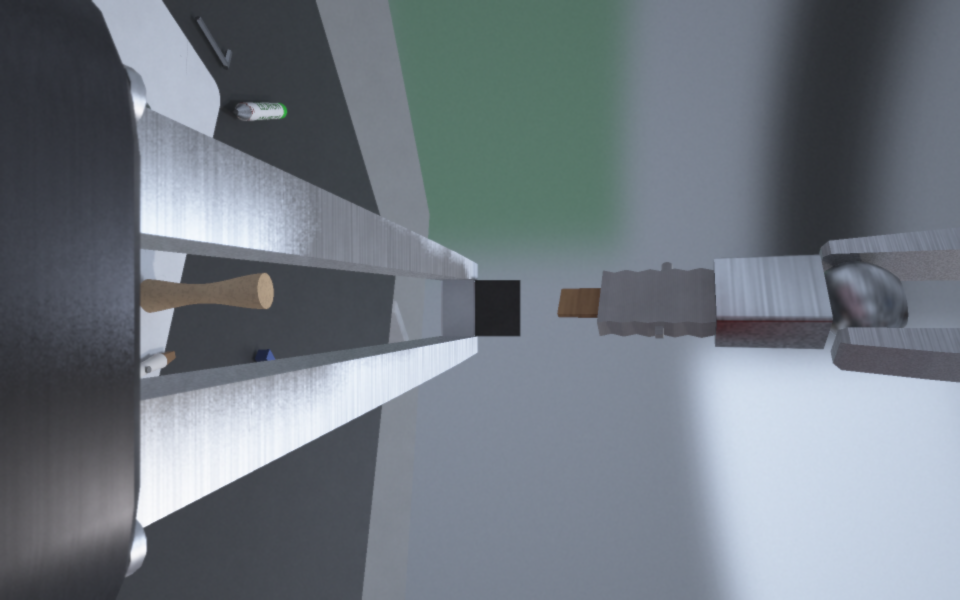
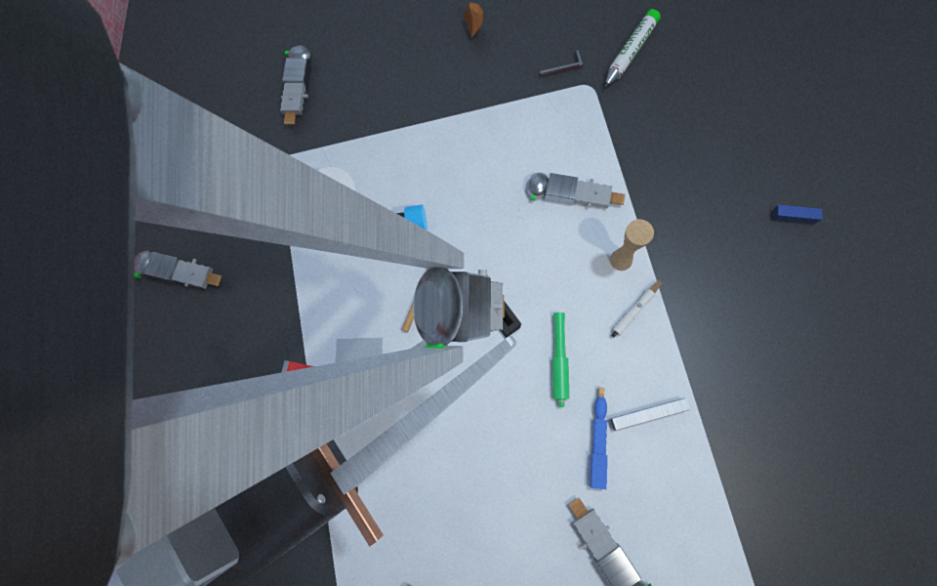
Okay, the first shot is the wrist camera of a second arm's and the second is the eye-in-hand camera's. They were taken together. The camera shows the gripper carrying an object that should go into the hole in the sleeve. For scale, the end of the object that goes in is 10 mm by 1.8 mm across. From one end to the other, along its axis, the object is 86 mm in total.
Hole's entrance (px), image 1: [520, 308]
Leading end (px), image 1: [559, 302]
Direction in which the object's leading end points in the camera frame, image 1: [-0.93, 0.00, 0.36]
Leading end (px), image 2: [502, 306]
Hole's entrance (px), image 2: [503, 314]
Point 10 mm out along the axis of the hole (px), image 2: [503, 310]
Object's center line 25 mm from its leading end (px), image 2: [486, 306]
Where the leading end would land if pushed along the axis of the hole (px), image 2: [502, 311]
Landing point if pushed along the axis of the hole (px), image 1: [519, 302]
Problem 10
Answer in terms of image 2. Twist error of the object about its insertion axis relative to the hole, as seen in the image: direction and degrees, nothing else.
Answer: clockwise 38°
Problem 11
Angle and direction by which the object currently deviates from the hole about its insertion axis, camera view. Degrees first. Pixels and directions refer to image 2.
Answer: 38° clockwise
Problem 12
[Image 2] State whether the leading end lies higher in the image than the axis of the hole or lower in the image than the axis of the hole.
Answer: Higher
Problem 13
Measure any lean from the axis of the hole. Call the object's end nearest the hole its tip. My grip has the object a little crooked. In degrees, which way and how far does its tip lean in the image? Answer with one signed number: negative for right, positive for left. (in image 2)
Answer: -15°
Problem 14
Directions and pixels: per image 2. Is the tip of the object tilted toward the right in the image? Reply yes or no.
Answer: yes
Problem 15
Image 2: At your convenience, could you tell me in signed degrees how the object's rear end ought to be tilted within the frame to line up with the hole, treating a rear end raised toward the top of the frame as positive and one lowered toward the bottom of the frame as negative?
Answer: +11°
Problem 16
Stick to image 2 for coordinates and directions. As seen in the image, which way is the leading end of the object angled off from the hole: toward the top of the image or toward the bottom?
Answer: top
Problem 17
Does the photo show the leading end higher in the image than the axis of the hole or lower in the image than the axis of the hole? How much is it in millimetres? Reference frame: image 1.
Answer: 2 mm higher
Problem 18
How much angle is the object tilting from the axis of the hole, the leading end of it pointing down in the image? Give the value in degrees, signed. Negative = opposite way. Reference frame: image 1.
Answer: 0
